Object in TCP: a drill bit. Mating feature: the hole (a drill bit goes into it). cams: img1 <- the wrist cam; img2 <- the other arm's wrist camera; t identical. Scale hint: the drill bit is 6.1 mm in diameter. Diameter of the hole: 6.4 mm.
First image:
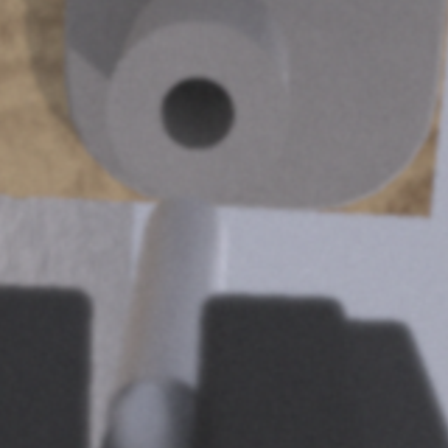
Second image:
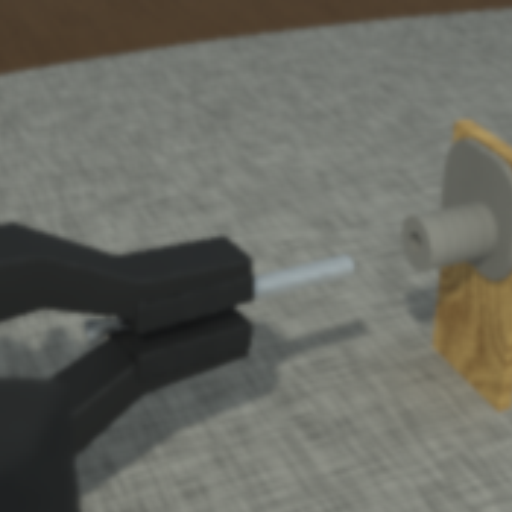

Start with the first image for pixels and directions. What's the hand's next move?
Shift the drill bit 3 mm toward the top of the picture. Then slide it straight in.
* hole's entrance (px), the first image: (197, 113)
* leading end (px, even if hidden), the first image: (185, 232)
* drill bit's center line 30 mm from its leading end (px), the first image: (160, 413)
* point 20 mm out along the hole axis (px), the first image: (186, 179)
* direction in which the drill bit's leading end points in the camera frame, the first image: [0.05, -0.37, 0.93]
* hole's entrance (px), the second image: (415, 243)
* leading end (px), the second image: (350, 265)
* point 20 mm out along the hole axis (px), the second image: (350, 258)
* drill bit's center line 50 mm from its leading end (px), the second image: (169, 310)
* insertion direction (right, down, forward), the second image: [0.89, -0.25, 0.39]
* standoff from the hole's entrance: 22 mm
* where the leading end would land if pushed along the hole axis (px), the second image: (422, 248)
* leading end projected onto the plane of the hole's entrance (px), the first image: (196, 152)
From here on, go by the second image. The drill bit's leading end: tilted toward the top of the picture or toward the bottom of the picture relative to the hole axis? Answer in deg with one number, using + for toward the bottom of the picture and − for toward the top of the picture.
-1
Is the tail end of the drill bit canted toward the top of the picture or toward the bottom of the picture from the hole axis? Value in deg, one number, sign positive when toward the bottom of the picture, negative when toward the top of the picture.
1
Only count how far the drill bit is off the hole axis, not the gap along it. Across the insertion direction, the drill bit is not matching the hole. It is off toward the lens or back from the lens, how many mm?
Toward the lens, 3 mm.
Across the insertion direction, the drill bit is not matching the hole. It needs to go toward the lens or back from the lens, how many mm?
Back from the lens, 3 mm.
